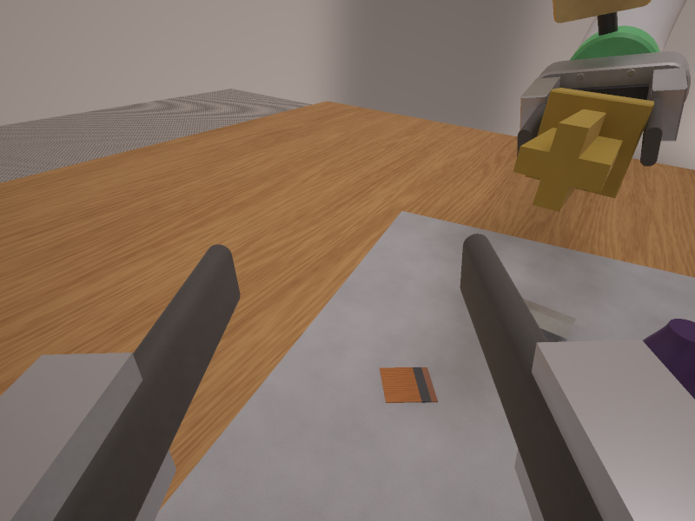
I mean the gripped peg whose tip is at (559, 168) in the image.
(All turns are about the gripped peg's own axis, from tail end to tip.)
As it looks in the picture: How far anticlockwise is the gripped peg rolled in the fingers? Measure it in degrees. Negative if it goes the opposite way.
-12
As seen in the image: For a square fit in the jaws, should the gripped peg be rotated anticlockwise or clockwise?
anticlockwise
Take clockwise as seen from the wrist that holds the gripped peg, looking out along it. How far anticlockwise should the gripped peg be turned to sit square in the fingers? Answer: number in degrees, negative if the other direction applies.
-12
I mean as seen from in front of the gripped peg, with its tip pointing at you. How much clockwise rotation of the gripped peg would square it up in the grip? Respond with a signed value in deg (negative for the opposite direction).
-12
